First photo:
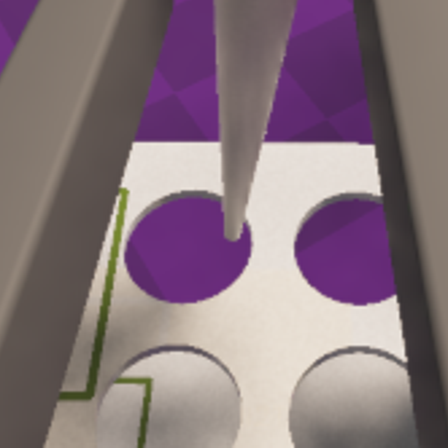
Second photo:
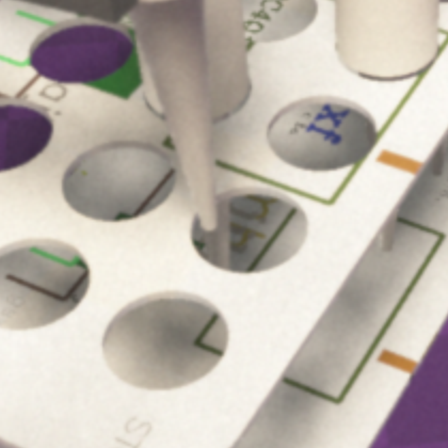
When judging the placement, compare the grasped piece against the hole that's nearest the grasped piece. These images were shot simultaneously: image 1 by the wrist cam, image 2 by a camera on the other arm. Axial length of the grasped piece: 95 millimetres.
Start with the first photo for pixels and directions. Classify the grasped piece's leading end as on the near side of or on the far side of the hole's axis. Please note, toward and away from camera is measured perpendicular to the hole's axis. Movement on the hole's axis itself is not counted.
Near side
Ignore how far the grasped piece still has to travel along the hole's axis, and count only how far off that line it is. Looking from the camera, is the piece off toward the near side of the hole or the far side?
Near side
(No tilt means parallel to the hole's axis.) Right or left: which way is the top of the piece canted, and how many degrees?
Right, 5 degrees
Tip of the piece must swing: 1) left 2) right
2
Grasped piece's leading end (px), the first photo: [232, 233]
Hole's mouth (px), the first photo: [188, 244]
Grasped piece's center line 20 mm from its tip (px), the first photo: [241, 138]
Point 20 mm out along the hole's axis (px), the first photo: [181, 154]
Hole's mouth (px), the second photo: [249, 228]
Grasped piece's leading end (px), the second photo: [209, 224]
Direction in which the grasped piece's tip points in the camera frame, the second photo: [0.04, 0.63, 0.77]
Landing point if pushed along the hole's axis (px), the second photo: [213, 252]
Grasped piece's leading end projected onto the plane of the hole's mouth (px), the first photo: [233, 260]
